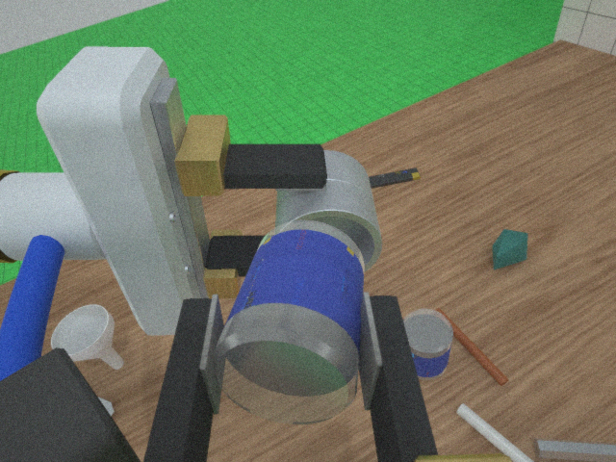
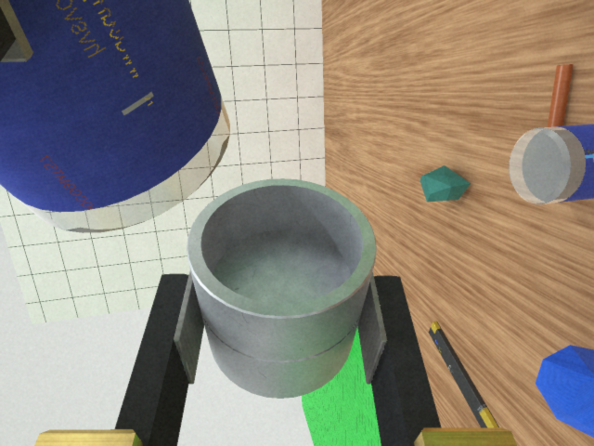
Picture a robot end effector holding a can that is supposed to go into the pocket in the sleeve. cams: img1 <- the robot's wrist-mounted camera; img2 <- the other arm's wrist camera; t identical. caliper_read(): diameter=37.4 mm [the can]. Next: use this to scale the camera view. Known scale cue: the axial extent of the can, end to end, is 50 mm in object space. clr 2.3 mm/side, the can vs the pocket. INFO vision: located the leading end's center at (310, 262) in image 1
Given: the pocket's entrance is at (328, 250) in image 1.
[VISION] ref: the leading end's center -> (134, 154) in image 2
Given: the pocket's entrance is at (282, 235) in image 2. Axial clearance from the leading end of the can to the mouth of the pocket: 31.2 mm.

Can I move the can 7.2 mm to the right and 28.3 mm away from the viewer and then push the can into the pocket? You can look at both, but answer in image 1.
Not yet. Swing the can's back end 9° to the right and 11° away from the viewer, pivoting on its leading end. Then make that move, and guide it straight in.
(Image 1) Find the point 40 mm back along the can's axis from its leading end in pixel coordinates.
(288, 354)
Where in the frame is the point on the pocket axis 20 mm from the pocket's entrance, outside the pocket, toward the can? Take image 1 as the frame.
(330, 285)
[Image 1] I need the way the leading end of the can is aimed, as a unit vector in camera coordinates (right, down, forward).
[0.16, -0.56, 0.81]
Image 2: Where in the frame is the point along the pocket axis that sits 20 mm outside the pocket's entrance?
(283, 174)
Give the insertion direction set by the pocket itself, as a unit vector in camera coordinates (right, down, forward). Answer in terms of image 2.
[-0.03, 0.71, 0.70]
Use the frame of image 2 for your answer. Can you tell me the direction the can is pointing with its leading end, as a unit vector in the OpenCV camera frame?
[0.13, 0.57, 0.81]
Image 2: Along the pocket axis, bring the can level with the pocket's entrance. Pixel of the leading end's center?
(168, 263)
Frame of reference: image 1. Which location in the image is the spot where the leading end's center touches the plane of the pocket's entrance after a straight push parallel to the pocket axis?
(308, 204)
